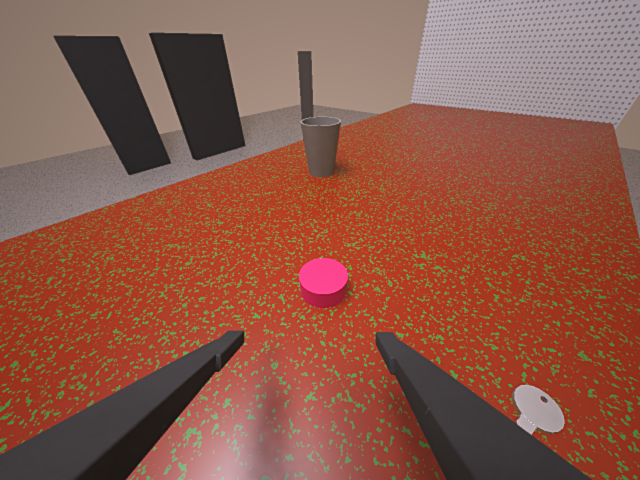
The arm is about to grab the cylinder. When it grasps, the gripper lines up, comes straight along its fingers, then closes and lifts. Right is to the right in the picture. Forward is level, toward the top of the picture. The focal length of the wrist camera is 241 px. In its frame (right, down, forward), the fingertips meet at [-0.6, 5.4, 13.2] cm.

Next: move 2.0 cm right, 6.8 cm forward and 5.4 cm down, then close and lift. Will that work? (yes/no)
no

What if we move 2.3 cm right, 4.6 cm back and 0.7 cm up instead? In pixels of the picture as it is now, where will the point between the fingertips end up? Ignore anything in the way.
[364, 440]

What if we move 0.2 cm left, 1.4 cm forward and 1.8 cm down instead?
[309, 332]

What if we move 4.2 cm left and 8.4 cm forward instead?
[262, 242]

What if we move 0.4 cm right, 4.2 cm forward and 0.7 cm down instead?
[318, 286]
